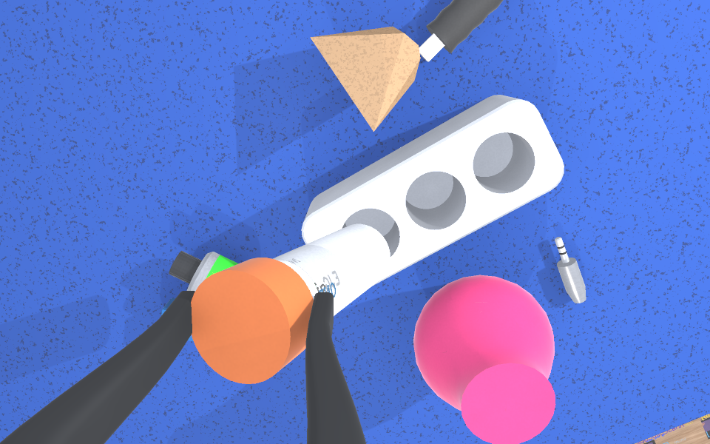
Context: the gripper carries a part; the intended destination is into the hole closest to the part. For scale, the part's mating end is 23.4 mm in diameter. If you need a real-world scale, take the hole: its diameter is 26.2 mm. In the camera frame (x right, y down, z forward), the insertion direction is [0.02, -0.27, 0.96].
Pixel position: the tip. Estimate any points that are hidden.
(361, 254)
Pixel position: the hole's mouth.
(370, 236)
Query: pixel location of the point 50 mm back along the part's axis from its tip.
(300, 290)
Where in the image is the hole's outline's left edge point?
(340, 237)
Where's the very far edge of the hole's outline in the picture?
(370, 264)
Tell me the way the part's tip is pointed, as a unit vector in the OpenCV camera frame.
[0.36, -0.16, 0.92]
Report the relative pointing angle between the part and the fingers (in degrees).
21 deg
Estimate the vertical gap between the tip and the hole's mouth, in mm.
39.1 mm
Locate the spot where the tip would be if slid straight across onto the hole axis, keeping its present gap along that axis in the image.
(371, 267)
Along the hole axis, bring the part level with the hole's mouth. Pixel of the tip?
(361, 225)
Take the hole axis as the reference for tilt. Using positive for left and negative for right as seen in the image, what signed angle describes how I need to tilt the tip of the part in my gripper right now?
20°
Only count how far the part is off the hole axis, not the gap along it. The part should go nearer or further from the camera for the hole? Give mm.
Further, 5.3 mm.
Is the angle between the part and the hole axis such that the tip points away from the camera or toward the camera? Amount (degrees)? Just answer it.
Away, 6 deg
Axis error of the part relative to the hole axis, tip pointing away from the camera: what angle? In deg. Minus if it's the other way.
+6
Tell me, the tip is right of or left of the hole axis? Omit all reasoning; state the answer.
Left
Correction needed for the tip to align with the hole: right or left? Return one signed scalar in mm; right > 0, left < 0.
+3.7
